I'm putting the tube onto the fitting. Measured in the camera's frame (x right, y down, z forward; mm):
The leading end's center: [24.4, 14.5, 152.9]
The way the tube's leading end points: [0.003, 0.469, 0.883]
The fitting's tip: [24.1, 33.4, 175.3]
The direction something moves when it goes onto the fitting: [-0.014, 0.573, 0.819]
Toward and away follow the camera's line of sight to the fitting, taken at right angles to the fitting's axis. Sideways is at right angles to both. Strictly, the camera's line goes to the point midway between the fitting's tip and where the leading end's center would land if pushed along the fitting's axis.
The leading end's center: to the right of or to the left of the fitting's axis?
left

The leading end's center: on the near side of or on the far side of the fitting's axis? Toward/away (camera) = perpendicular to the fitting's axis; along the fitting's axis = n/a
far side

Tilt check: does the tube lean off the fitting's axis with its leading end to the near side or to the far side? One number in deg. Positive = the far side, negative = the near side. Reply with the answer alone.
6.9
